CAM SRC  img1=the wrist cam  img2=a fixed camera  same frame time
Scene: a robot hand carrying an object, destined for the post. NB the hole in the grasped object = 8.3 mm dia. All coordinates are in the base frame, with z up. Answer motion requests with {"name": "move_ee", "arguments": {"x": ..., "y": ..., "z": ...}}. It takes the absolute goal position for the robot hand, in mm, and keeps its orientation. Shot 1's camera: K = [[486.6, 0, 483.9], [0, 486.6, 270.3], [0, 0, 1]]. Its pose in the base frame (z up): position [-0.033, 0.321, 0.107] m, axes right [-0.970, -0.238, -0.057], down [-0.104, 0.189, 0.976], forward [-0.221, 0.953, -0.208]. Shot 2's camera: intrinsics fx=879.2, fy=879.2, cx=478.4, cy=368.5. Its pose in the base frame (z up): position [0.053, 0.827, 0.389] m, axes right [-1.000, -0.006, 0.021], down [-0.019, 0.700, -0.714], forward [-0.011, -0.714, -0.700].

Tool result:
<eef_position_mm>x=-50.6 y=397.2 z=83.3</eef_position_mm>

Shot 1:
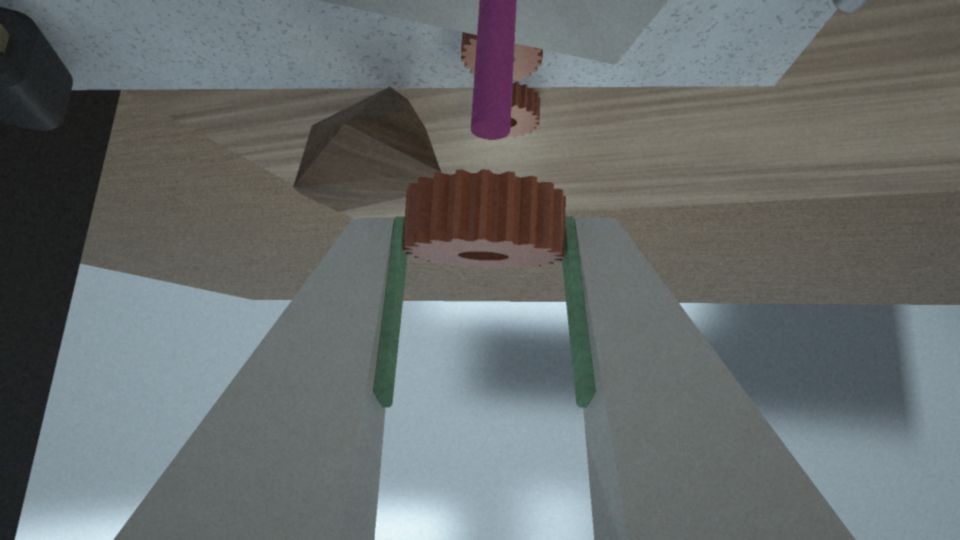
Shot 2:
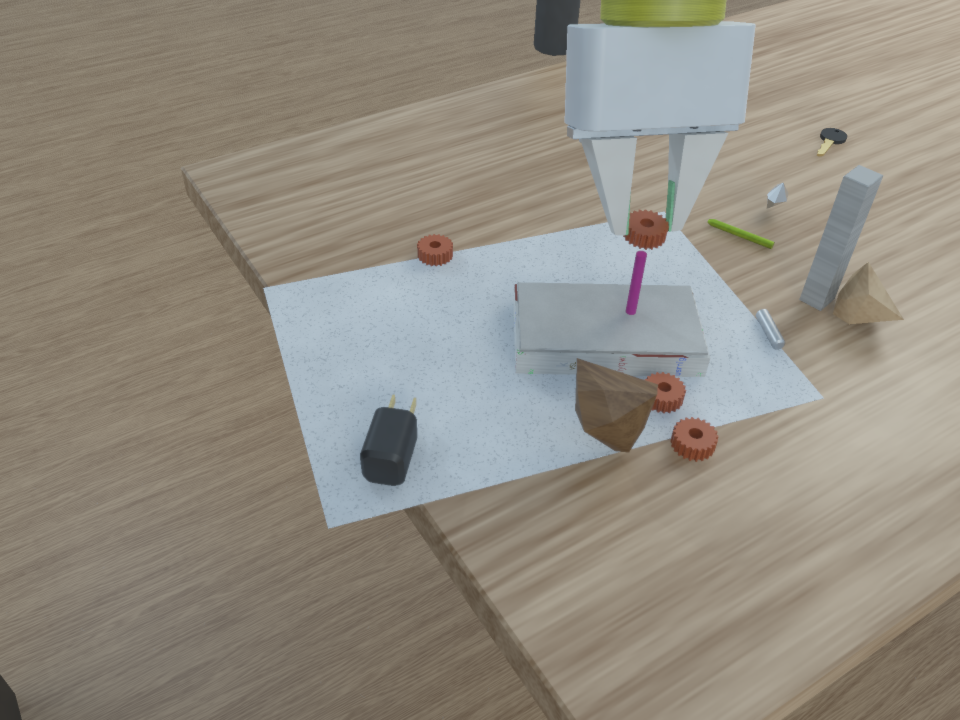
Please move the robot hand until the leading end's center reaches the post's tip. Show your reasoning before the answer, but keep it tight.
Now at x=-50.6 y=397.2 z=83.3
Move by x=-0.3 y=1.1 z=-12.5
x: -50.6 - 0.3 = -50.9
y: 397.2 + 1.1 = 398.3
z: 83.3 - 12.5 = 70.8
Answer: {"name": "move_ee", "arguments": {"x": -50.9, "y": 398.3, "z": 70.8}}

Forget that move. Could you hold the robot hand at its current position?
{"name": "move_ee", "arguments": {"x": -50.6, "y": 397.2, "z": 83.3}}
